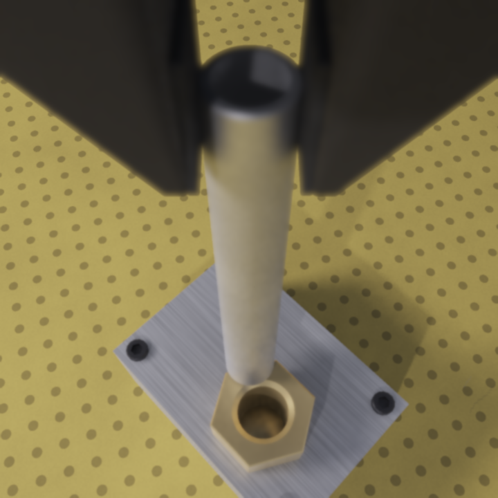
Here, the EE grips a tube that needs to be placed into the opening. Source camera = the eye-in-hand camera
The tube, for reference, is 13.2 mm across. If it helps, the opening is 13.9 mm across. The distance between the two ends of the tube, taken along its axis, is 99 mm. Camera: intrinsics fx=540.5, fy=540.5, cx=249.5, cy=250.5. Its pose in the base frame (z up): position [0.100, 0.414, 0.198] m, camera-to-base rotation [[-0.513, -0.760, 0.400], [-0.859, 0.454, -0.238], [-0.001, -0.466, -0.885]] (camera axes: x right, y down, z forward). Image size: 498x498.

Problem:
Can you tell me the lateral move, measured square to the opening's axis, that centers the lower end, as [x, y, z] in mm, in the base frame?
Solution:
[-13.0, 3.7, 0.0]
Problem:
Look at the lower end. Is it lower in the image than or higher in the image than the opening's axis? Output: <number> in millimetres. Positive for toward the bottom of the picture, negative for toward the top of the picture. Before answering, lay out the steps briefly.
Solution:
Lower end at (250, 362), opening at (263, 410)
Gap along the axis ≈ 0.6 mm
Pushed straight in, it lands at (250, 362)
Its miss has a component of 48.0 px toward the top of the picture
Scale that way ≈ 3.68 px/mm
Offset = 48.0 / 3.68 = 13.0 mm
Answer: -13.0
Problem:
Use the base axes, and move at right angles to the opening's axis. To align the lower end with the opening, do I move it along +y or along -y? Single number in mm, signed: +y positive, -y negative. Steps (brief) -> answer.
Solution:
Move right ≈ 3.5 mm, along [-0.51, -0.86, 0.00]
Move toward the bottom of the picture ≈ 13.1 mm, along [-0.86, 0.51, 0.00]
y: 3.5 × -0.86 + 13.1 × 0.51 = 3.7 mm
Answer: 3.7
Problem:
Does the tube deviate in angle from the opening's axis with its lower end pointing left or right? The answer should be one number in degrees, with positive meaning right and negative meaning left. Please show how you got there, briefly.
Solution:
Lower end at (250, 362)
50 mm back along its center line: (250, 273)
If it were straight, that would be at (249, 289)
The difference has a component of 0.3 px right
At about 5.09 px/mm, that's 0.3 / 5.09 = 0.1 mm
Its back end leans asin(0.1 / 50) = 0° that way
Answer: 0
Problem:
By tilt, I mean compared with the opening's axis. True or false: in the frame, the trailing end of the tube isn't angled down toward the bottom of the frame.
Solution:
True
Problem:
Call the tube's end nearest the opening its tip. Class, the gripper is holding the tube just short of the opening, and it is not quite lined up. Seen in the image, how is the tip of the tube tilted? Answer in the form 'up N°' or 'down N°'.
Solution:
down 4°
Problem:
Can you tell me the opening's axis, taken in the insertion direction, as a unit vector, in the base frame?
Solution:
[0.00, 0.00, -1.00]
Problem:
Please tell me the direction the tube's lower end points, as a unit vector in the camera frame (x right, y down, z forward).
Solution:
[0.00, 0.53, 0.85]
